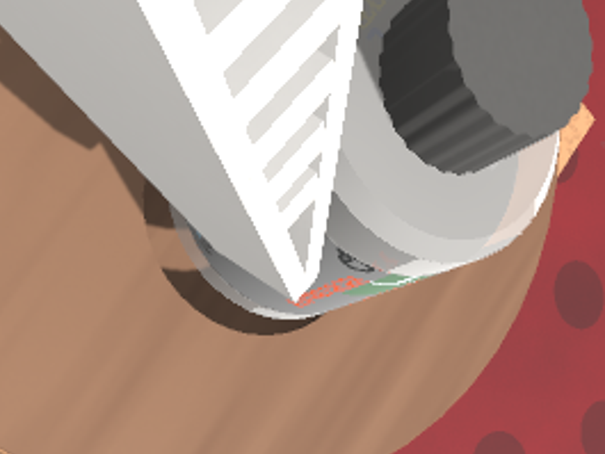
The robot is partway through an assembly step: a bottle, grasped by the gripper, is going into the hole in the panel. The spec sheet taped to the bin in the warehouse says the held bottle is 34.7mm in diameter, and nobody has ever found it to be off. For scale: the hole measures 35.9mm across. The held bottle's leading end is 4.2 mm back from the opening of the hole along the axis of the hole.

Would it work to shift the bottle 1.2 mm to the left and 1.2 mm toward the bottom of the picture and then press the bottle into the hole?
No. Tilt the bottle's tail end 4.5° to the left and 2.5° toward the bottom of the picture, pivoting on its leading end. Then make that move, and push it straight in.
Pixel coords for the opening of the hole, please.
[258, 219]
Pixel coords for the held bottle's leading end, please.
[274, 206]
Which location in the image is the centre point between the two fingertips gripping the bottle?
[358, 156]
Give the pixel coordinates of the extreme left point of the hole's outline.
[143, 207]
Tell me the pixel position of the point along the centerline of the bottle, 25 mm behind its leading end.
[350, 154]
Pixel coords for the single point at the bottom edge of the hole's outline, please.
[261, 335]
